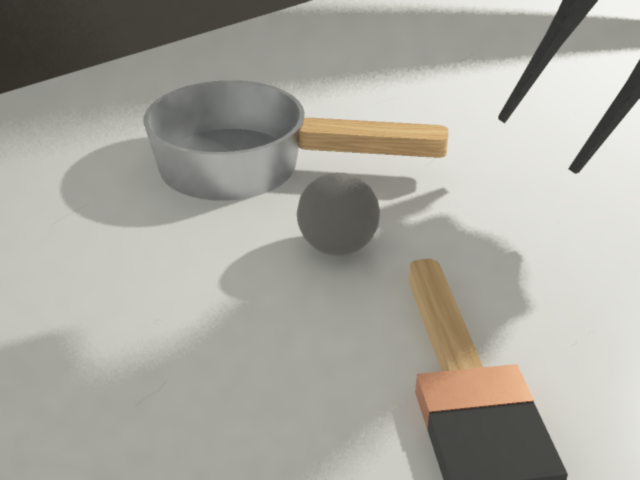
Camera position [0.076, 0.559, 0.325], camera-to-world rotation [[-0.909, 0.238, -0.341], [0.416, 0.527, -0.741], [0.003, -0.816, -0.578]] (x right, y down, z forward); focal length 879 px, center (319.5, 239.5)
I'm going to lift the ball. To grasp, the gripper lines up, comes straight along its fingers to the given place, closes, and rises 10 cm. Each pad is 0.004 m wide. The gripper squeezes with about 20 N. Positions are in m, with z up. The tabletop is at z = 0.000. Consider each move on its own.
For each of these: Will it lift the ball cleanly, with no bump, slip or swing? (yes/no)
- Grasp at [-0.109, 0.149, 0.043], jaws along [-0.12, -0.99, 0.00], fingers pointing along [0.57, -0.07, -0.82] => no
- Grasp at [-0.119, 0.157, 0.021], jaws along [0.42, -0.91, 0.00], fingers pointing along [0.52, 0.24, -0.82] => yes
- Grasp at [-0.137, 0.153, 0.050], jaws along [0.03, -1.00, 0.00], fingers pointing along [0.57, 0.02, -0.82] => no
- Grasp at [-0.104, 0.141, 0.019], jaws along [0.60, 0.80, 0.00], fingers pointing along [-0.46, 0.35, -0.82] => no
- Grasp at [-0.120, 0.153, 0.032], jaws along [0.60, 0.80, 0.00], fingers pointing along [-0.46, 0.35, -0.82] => yes
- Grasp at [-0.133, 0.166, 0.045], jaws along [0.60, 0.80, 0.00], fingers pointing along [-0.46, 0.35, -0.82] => no
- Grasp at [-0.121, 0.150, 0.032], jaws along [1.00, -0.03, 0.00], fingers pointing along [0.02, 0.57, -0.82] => yes
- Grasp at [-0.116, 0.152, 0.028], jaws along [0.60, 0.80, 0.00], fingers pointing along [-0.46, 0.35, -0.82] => yes
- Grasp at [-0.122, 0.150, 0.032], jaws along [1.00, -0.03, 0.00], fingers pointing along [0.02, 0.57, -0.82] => yes
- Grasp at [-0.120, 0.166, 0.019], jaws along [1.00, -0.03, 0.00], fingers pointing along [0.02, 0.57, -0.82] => yes
